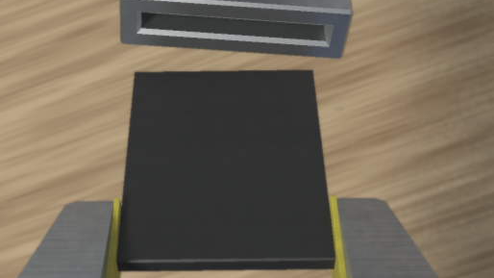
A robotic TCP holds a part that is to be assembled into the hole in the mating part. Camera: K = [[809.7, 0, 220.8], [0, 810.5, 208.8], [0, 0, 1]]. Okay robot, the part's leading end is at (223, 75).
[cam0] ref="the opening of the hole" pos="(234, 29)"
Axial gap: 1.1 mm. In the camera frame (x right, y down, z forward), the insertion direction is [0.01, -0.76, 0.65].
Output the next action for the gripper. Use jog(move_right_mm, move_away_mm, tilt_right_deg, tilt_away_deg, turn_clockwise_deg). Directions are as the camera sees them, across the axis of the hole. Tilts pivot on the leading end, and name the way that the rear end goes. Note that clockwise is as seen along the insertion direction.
jog(1.5, -6.8, -1, 0, 5)
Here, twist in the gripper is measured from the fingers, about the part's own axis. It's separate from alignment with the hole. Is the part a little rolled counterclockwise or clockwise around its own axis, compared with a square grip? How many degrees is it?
0°
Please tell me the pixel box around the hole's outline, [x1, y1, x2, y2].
[140, 14, 329, 43]
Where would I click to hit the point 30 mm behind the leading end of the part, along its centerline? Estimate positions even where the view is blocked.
(225, 251)
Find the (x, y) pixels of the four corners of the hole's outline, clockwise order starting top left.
(140, 14), (329, 27), (326, 43), (140, 30)
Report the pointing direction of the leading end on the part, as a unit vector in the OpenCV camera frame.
[-0.01, -0.76, 0.65]
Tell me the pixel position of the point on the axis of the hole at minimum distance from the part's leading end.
(235, 34)
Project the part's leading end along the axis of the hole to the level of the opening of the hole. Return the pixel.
(223, 70)
